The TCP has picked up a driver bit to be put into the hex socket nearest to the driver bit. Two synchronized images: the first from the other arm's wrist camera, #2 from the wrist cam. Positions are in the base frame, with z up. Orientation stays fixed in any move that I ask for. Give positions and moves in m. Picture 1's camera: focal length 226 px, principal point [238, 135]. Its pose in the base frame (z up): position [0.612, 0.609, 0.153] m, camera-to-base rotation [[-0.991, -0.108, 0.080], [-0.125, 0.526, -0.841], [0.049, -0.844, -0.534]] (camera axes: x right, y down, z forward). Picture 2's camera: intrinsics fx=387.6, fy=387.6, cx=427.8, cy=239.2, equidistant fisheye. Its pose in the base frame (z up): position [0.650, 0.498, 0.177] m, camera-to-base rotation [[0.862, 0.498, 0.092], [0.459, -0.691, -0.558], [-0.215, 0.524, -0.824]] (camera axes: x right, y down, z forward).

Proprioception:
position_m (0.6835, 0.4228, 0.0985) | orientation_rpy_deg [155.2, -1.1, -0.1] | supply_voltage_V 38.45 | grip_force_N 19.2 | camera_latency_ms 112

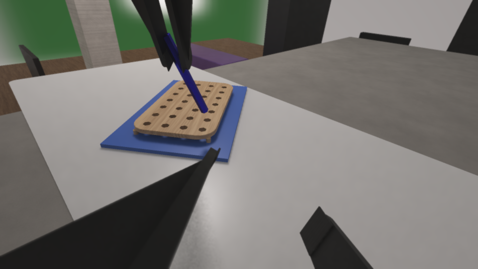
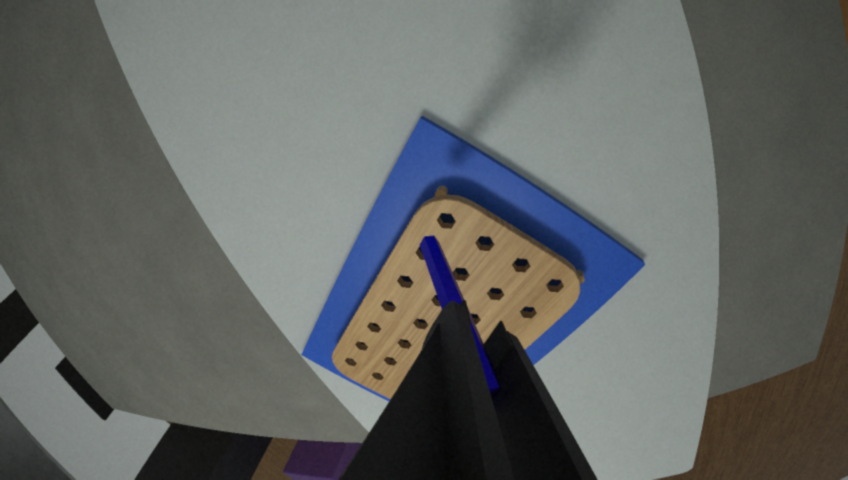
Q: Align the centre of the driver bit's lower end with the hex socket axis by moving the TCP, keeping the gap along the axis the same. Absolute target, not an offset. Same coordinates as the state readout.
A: (0.6870, 0.4227, 0.0985)
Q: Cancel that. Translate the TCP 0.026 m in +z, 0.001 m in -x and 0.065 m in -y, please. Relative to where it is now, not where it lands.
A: (-0.0010, -0.0650, 0.0260)
